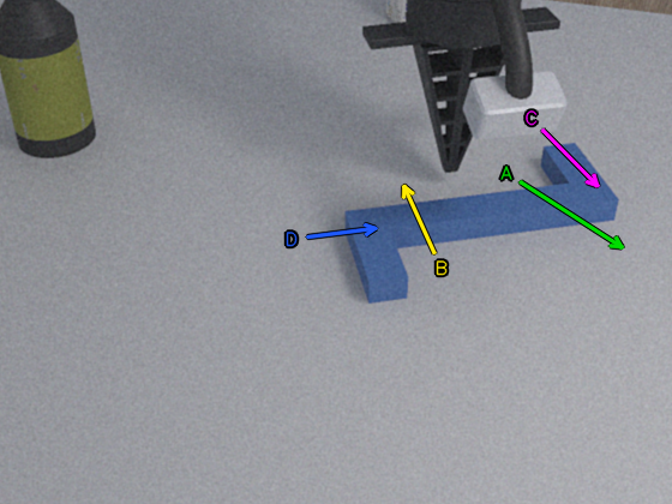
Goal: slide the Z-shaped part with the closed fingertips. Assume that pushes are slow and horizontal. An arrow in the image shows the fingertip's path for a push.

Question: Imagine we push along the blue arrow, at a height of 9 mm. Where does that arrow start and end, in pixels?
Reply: From (307, 237) to (375, 228)

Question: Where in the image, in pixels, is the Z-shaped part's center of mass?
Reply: (481, 215)

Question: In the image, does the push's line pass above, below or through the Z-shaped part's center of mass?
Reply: Through it

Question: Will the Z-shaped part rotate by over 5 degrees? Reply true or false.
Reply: false
